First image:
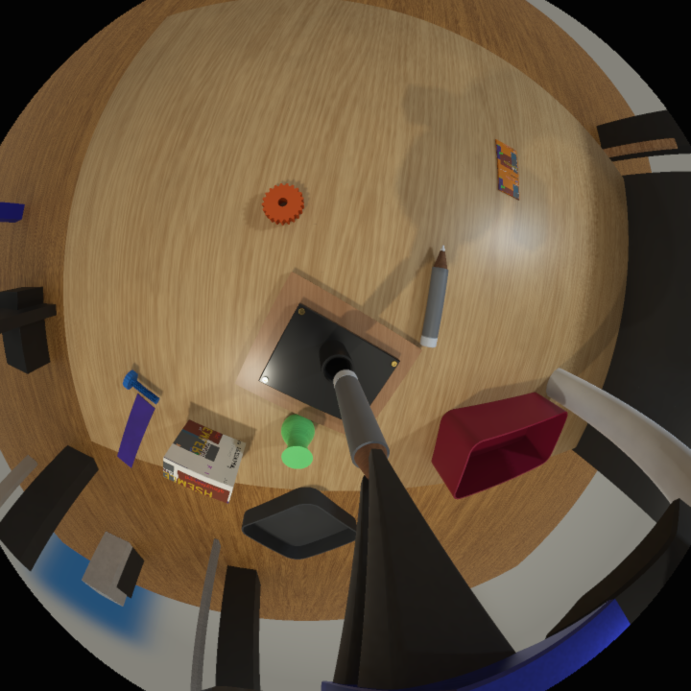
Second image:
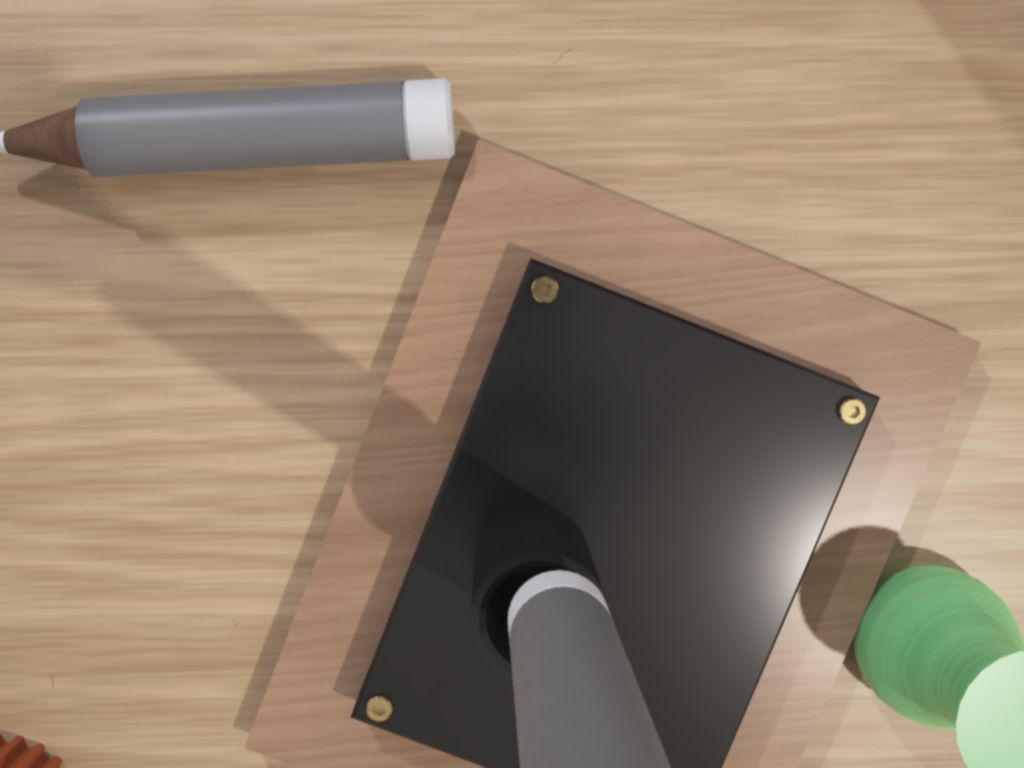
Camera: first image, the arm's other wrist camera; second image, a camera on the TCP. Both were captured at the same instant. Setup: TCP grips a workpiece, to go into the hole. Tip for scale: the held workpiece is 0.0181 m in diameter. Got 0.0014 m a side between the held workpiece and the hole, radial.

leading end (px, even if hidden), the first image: (345, 380)
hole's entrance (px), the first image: (338, 370)
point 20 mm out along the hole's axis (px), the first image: (341, 380)
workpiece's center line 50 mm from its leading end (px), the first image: (357, 416)
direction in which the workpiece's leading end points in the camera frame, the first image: [-0.14, -0.29, 0.95]
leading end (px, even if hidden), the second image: (557, 618)
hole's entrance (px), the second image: (539, 620)
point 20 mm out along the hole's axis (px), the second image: (544, 657)
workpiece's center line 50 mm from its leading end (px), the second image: (585, 737)
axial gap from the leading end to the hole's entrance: 12.0 mm
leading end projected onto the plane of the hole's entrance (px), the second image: (554, 598)
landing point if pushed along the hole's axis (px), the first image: (343, 374)
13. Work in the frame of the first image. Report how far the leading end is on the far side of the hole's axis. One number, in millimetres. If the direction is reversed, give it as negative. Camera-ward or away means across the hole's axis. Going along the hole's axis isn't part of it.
4.4
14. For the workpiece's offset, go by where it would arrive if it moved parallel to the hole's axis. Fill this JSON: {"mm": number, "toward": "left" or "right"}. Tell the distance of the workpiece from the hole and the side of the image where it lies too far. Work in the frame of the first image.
{"mm": 2.7, "toward": "right"}
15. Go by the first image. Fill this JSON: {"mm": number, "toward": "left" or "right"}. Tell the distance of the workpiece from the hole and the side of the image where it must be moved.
{"mm": 2.7, "toward": "left"}
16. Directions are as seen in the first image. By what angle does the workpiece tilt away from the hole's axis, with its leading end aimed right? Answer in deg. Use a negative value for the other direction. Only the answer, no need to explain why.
0
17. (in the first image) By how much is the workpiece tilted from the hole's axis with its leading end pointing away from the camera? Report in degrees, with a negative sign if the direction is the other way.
-1
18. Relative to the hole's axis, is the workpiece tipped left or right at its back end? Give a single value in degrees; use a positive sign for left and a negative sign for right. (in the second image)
-1
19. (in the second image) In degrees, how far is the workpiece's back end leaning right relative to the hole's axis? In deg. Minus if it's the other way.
1
